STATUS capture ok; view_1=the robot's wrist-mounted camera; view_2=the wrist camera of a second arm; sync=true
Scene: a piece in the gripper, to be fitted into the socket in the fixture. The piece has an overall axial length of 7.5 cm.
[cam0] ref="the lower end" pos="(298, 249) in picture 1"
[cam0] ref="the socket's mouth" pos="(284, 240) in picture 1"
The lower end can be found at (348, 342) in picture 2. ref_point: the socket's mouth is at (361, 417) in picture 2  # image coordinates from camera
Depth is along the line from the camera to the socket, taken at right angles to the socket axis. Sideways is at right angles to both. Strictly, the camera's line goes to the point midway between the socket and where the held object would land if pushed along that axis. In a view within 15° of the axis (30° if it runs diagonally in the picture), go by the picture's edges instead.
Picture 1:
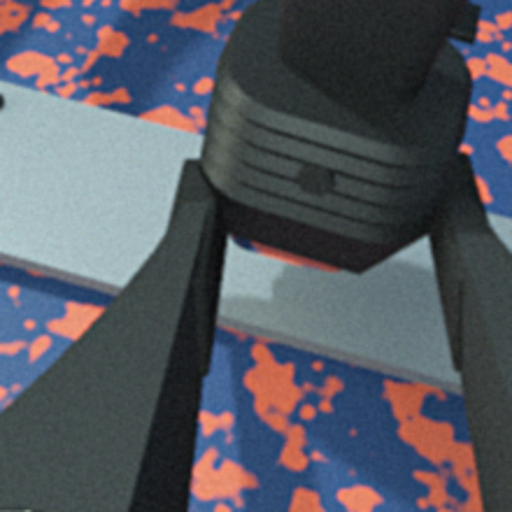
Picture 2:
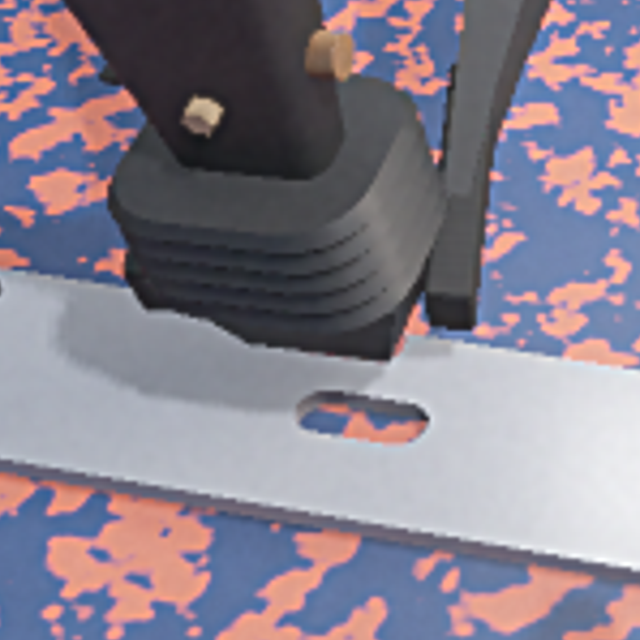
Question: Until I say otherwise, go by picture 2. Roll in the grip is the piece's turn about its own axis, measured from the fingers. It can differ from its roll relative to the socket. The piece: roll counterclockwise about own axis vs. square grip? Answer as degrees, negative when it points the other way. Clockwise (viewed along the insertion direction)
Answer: -13.3
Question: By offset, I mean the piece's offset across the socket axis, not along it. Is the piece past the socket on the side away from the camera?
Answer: Yes
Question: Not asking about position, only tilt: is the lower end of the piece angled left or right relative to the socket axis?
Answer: right
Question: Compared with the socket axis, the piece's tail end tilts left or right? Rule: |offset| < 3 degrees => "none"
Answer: left
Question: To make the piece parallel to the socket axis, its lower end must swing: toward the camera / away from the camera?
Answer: toward
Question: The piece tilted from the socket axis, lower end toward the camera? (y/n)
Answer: no
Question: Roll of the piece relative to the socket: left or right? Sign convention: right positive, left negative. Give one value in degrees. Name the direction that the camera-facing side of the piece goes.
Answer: 0.3
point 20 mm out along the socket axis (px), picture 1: (295, 170)
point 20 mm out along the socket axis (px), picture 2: (337, 318)
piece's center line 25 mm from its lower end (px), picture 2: (297, 227)
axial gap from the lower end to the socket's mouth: 8.2 mm
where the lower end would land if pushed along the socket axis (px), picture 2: (357, 381)
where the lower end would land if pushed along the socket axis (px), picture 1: (293, 276)
